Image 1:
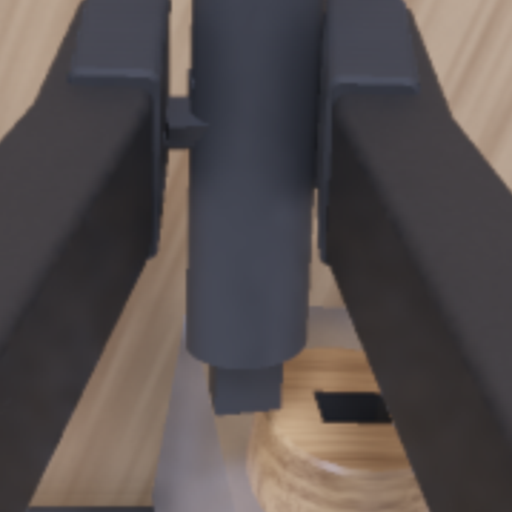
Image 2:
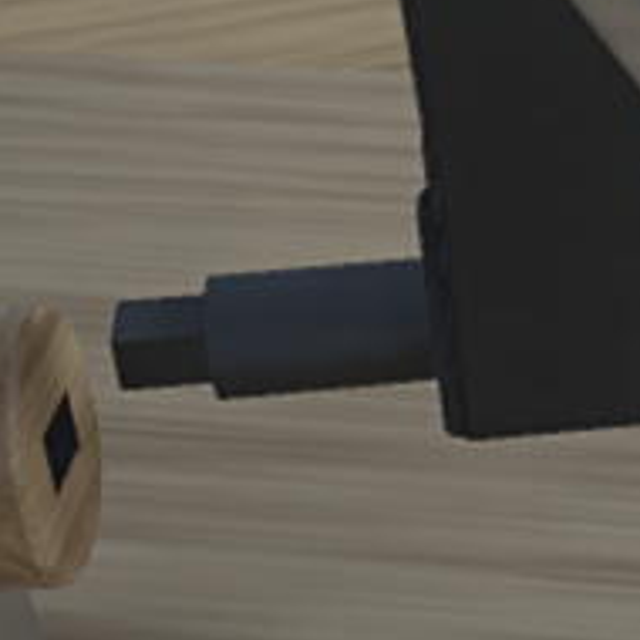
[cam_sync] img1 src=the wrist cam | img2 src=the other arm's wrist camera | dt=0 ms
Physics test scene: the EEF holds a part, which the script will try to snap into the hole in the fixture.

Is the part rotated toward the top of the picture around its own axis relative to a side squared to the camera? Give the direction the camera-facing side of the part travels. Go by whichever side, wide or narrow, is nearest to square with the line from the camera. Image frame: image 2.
no
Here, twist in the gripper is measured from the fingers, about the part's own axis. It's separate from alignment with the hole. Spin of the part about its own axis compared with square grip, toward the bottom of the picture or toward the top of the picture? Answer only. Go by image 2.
down
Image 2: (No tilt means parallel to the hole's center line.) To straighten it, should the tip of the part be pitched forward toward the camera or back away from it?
The tip should be pitched back away from the camera.
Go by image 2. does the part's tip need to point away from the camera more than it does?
yes
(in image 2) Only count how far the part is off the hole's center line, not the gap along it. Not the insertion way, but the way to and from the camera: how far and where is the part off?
10.5 mm too far from the camera
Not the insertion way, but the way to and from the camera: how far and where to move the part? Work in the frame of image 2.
10.5 mm closer to the camera
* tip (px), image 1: [244, 400]
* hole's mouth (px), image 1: [352, 407]
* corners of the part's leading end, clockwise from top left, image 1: [208, 389], [273, 383], [281, 410], [214, 417]
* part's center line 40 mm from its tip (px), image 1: [255, 66]
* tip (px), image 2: [118, 346]
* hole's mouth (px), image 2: [61, 442]
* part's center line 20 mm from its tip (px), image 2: [368, 324]
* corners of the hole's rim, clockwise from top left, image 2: [66, 386], [80, 445], [56, 498], [41, 438]
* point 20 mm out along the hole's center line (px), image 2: [320, 433]
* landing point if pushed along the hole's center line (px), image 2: [95, 346]
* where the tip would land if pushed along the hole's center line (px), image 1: [241, 413]
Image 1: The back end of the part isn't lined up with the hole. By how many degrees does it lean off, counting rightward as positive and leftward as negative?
-8°
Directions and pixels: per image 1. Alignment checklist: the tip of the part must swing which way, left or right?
left
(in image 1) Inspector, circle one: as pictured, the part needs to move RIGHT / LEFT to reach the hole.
Right
